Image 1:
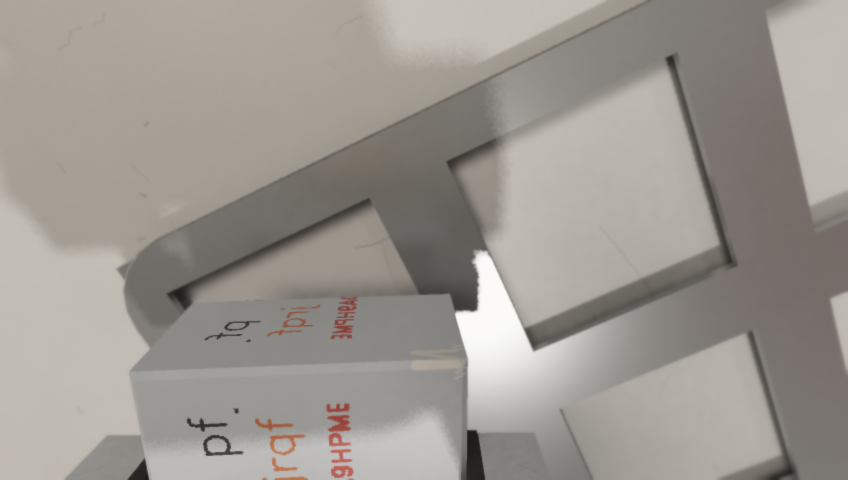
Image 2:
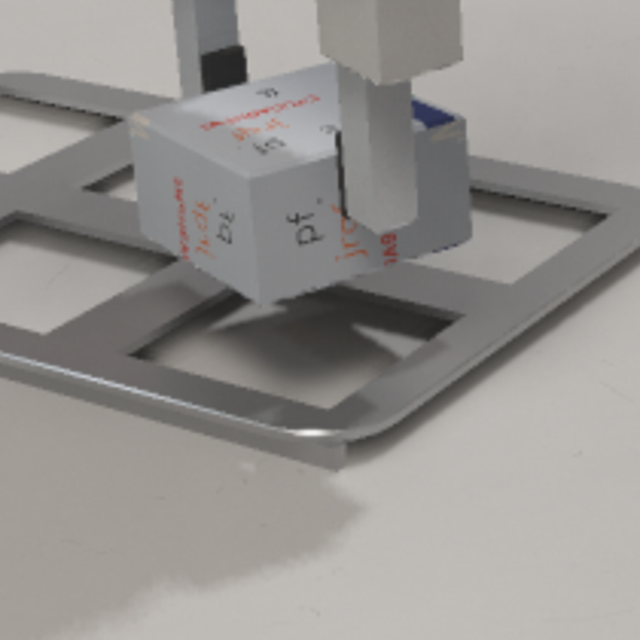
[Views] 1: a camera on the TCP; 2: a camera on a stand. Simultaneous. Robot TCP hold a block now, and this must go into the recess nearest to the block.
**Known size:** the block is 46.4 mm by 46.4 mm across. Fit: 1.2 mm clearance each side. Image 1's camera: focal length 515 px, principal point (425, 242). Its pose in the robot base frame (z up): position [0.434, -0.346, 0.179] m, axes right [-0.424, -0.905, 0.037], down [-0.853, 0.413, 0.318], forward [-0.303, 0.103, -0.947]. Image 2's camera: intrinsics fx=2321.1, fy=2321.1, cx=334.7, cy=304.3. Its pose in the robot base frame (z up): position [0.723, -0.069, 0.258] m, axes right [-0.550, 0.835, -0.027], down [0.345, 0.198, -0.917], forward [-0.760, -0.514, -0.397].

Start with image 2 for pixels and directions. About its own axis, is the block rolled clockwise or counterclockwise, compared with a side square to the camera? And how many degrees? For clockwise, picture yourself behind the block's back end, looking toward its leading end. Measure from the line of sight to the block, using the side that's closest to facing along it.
counterclockwise, 29°
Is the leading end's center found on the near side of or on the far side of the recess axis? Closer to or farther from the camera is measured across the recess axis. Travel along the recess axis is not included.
far side
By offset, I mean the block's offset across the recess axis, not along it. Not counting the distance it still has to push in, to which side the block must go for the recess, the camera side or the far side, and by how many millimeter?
To the camera side, 6.4 mm.
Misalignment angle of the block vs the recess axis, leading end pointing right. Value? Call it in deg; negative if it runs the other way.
3
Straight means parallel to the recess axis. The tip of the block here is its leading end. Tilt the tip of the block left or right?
Left
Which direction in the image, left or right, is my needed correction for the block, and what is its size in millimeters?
Left, 2.8 mm
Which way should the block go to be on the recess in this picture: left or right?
left
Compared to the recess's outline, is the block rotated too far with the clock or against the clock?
with
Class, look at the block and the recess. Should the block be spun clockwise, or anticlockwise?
anticlockwise
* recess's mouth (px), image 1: (321, 339)
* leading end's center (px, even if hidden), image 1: (331, 405)
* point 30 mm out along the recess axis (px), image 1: (294, 427)
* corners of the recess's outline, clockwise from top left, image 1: (166, 293), (369, 197), (464, 381), (281, 458)
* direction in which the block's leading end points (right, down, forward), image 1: [-0.06, -0.28, 0.96]
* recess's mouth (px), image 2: (293, 333)
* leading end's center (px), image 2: (304, 240)
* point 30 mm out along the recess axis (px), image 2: (287, 187)
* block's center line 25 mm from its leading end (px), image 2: (293, 117)
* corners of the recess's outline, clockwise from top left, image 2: (114, 352), (262, 267), (466, 314), (328, 409)
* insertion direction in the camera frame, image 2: [0.03, 0.92, 0.40]
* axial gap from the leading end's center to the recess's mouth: 16.6 mm
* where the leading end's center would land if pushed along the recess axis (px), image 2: (307, 319)
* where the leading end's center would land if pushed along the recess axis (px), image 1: (341, 360)
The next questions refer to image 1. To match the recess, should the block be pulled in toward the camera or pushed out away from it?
Pulled in
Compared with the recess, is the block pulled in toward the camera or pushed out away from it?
Pushed out
